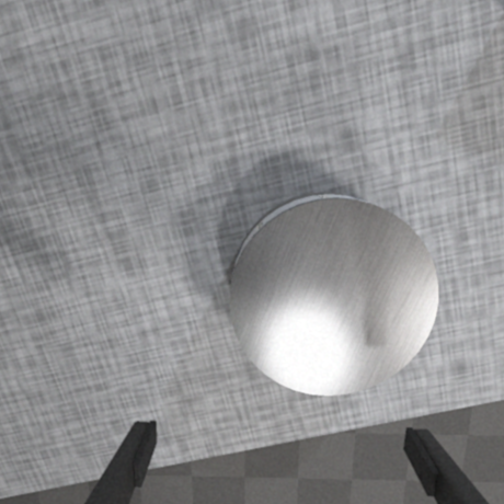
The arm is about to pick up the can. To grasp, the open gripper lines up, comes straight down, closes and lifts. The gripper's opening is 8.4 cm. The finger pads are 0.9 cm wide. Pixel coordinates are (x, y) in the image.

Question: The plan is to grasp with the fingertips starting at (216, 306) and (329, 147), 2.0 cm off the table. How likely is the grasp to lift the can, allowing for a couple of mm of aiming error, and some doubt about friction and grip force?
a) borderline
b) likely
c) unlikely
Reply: c
